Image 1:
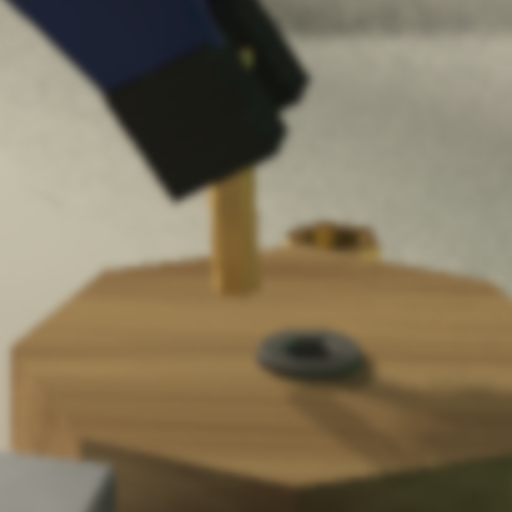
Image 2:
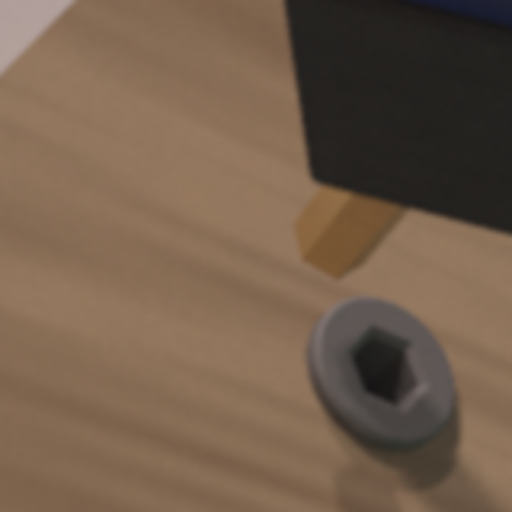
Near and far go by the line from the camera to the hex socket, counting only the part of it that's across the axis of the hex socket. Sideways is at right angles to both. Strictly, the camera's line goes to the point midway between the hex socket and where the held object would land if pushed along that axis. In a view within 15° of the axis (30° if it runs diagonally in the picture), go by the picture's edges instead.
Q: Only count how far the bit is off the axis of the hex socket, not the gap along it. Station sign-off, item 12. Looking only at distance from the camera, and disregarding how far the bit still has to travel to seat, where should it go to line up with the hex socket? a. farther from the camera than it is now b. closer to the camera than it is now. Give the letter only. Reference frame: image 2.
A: a
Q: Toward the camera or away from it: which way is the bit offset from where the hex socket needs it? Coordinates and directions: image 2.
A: Toward
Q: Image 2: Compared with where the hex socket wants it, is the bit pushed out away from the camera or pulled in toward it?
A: Pulled in
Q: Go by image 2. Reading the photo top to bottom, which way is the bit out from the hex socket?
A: Toward the top
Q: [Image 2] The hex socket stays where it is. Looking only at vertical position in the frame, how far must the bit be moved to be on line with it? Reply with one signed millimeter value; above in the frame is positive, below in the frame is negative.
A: -10 mm
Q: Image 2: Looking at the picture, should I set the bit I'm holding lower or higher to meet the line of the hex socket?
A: lower
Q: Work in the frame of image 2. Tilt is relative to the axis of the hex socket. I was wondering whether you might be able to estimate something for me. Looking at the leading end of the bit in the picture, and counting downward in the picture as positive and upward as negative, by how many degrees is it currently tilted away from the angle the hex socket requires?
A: +3°
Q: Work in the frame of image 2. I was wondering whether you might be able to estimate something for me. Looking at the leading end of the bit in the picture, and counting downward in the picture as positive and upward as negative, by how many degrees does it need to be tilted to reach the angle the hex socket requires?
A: -3°
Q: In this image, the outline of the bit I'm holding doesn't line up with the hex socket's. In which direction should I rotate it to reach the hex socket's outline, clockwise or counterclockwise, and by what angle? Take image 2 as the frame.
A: Counterclockwise, 11°.
